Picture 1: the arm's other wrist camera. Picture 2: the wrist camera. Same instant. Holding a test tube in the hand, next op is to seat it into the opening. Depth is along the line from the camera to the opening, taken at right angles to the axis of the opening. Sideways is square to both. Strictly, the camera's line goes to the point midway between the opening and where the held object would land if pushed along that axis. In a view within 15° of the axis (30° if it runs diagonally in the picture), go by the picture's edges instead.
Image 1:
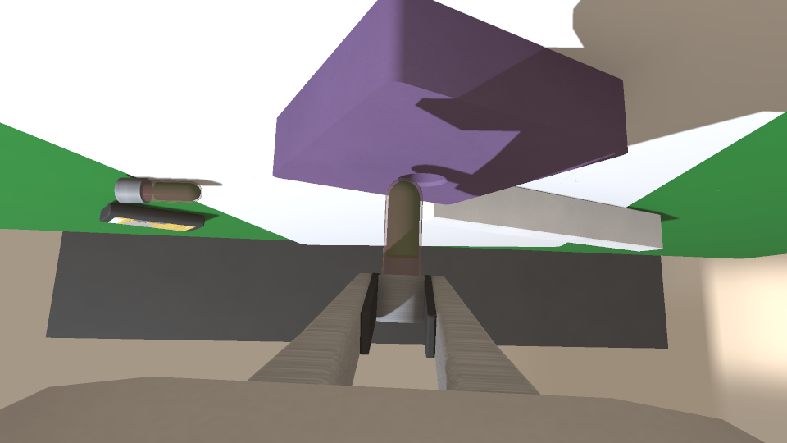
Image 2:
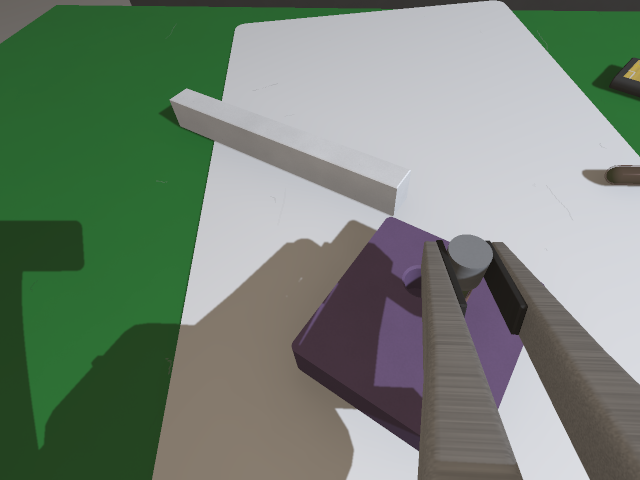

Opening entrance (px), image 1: (422, 180)
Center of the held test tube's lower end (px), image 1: (405, 179)
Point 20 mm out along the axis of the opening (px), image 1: (421, 236)
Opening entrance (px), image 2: (421, 280)
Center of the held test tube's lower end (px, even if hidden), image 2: (443, 314)
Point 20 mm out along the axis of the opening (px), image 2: (428, 255)
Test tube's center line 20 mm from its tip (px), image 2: (454, 288)
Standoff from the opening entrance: 5.0 mm
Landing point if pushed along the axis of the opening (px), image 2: (441, 319)
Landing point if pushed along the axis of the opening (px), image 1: (405, 163)
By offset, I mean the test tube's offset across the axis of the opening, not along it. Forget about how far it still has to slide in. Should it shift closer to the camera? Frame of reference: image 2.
No
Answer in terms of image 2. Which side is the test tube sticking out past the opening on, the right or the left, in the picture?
right
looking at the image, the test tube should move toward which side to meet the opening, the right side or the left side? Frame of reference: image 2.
the left side
